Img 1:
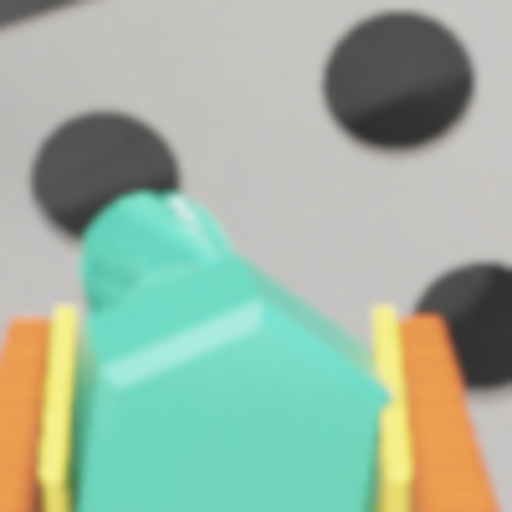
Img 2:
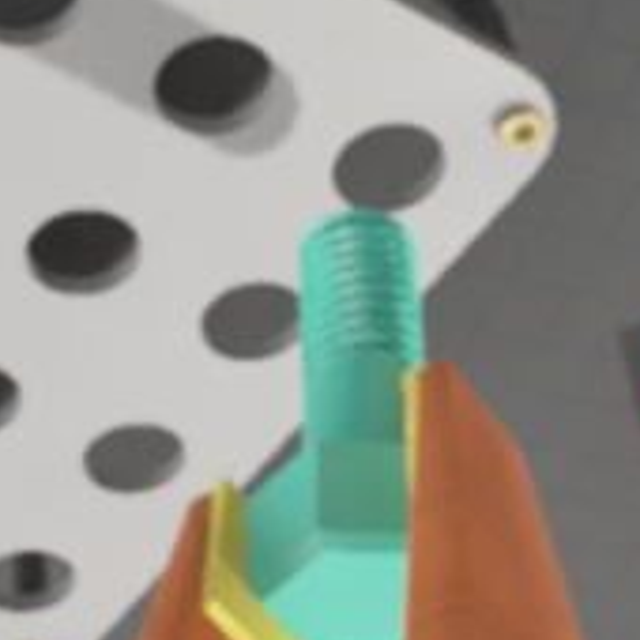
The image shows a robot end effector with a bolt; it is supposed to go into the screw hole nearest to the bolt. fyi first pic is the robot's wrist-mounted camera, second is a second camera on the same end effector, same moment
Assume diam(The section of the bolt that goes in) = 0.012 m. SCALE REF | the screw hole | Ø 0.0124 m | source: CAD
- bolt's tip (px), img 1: (153, 264)
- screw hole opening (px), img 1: (105, 184)
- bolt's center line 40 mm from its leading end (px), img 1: (234, 459)
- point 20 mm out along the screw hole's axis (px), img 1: (88, 258)
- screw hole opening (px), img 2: (389, 169)
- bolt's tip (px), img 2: (358, 246)
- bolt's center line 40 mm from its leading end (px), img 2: (371, 587)
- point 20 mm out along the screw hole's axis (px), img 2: (427, 298)
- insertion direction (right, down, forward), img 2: [-0.17, -0.68, 0.71]
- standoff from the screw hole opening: 11 mm
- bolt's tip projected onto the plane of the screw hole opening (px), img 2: (338, 173)
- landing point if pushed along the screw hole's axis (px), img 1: (160, 221)

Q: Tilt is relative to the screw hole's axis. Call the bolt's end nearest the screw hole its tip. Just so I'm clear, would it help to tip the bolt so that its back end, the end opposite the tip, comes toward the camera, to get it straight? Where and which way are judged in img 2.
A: Yes

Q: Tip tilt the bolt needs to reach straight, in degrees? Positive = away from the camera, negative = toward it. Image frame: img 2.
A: +4°

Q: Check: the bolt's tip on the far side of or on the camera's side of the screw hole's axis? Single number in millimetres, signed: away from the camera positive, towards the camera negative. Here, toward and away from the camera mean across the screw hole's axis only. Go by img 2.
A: -1

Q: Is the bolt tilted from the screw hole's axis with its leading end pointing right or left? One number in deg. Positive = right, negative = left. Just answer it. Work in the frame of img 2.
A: 9

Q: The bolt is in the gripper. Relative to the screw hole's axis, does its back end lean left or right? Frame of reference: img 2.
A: left
